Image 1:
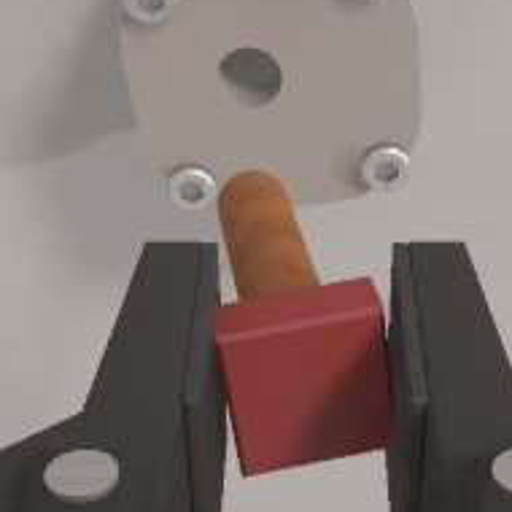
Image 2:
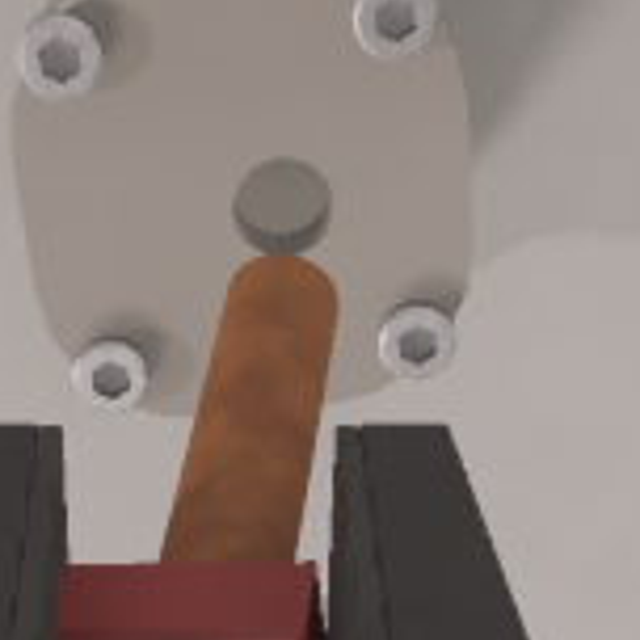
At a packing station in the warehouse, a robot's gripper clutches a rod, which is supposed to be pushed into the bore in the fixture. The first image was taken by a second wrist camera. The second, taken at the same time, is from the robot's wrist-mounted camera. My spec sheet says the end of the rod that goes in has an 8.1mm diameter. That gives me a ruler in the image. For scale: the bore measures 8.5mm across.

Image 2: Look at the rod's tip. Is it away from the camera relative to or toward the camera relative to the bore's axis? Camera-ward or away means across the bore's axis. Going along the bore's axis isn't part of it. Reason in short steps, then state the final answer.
Image 2: leading end at x=282, y=303, bore at x=283, y=208
Image 1: leading end at x=252, y=204, bore at x=249, y=78
Let g be the gap along the axis, d the offset away from image 2's camera, and s the offset to the right in image 2
s ≈ -0.9 mm
In image 2 it looks 6.6 mm out along the axis: 0.31 g + 0.95 d + 0.01 s = 6.6
In image 1 it looks 13.9 mm out along the axis: 0.46 g - 0.86 d + 0.2 s = 13.9
Solving: g = 27.1 mm, d = -1.9 mm
=> Toward

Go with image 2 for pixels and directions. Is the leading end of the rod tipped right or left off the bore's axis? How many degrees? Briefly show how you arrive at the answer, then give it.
Leading end at x=282, y=303
30 mm back along its center line: x=225, y=569
If it were straight, that would be at x=302, y=487
The difference has a component of 87.3 px left
At about 16.85 px/mm, that's 87.3 / 16.85 = 5.2 mm
Its back end leans asin(5.2 / 30) = 10° that way, so its leading end points right
=> Right, 10°

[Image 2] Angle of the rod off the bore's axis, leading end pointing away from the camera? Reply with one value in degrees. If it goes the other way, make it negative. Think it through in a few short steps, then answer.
Leading end at x=282, y=303
30 mm back along its center line: x=225, y=569
If it were straight, that would be at x=302, y=487
The difference has a component of 79.6 px away from the camera
At about 15.02 px/mm, that's 79.6 / 15.02 = 5.3 mm
Its back end leans asin(5.3 / 30) = 10° that way, so its leading end points toward the camera
=> -10
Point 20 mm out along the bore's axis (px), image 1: x=244, y=158
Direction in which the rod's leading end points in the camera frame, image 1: [-0.16, -0.51, 0.85]
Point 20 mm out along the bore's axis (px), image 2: x=294, y=291
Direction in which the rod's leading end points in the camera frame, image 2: [0.14, -0.68, 0.72]
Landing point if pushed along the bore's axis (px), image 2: x=270, y=188
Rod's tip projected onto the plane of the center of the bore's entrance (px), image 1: x=258, y=90
